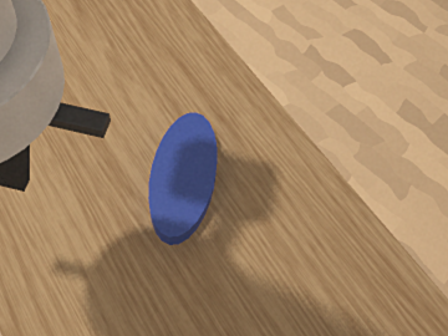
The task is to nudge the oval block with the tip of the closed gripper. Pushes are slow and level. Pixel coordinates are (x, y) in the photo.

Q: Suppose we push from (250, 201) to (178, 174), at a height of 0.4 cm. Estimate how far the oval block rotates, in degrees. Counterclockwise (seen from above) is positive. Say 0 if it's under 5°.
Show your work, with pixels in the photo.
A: In the photo, it goes mostly left.
The center of mass is at (183, 175).
The push's line passes through the center of mass.
Pushing left, through the center of mass, slides it with almost no turn.
Answer: 0
